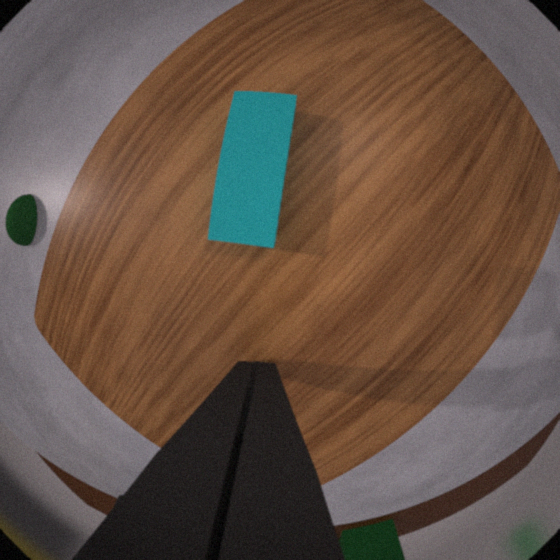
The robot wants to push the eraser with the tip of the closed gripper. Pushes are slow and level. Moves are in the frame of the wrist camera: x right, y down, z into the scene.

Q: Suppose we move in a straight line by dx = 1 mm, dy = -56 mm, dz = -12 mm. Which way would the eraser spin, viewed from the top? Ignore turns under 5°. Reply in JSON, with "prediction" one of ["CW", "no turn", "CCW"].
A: {"prediction": "no turn"}
